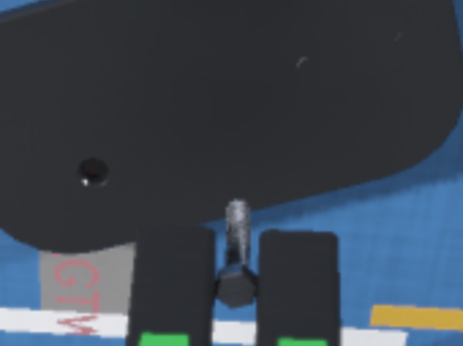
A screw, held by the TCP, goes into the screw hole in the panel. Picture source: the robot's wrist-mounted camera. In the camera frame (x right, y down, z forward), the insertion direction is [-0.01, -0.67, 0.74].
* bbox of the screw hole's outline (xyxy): [80, 160, 108, 185]
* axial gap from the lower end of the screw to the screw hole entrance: 24.5 mm
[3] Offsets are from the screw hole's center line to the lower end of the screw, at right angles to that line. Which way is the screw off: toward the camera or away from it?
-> Toward the camera, 11.5 mm.
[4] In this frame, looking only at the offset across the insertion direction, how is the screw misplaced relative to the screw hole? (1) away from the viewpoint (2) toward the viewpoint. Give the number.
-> 2
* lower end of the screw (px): (239,209)
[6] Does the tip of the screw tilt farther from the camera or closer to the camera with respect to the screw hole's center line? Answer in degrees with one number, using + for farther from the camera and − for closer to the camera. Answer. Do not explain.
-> 4.1
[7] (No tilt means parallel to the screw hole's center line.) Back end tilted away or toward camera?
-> toward
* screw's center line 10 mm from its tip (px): (237,249)
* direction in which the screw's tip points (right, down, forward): [0.02, -0.61, 0.79]
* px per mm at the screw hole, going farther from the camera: 5.9
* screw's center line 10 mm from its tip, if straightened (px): (239,255)
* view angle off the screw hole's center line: 31.6°
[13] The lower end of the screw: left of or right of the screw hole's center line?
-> right
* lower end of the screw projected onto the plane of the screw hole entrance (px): (238,114)
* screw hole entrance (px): (94,172)
